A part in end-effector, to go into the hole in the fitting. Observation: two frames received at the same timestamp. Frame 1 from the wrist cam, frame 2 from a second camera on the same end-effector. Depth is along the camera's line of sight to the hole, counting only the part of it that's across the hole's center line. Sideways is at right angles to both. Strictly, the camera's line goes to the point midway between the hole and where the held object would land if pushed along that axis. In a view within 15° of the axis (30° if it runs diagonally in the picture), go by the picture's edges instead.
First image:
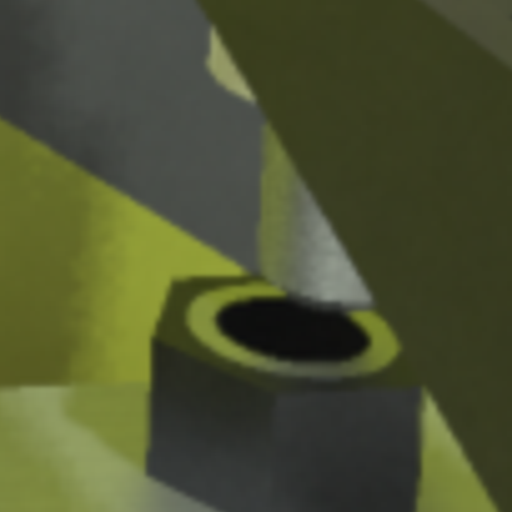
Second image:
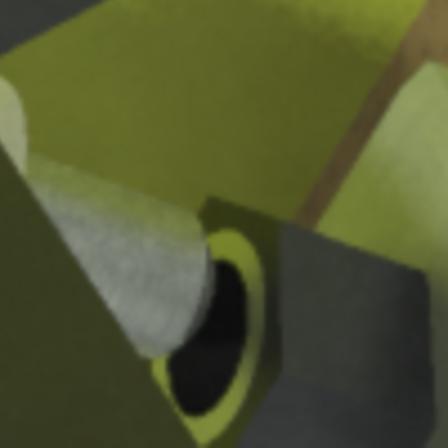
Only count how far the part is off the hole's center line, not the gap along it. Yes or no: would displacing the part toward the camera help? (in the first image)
Yes

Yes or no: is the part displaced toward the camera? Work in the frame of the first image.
No

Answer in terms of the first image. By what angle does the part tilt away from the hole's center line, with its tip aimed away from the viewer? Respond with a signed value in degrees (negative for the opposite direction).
0

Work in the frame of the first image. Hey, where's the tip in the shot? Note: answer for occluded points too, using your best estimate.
(329, 290)

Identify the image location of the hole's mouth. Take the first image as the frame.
(291, 330)

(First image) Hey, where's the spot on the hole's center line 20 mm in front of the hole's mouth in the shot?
(308, 23)

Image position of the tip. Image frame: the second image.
(187, 290)

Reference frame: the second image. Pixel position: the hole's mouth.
(207, 337)

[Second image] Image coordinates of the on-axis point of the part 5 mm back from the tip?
(107, 261)

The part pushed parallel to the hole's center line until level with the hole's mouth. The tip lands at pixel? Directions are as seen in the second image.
(225, 304)

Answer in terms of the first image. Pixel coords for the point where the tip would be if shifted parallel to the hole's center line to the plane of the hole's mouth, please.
(327, 327)
